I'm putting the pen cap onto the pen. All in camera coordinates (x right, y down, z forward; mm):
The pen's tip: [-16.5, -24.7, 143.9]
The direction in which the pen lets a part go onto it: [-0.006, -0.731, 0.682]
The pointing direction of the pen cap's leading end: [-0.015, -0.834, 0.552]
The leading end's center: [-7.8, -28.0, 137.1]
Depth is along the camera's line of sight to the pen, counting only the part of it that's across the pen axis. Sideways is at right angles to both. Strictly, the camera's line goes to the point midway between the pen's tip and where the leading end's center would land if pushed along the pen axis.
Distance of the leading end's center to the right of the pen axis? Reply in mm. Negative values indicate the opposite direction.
+7.6

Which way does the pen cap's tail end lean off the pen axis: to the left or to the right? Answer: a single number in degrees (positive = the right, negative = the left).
+2

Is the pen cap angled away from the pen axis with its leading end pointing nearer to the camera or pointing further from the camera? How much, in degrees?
Nearer, 9°

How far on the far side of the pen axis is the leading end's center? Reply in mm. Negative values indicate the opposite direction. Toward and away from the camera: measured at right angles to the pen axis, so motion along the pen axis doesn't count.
-8.3
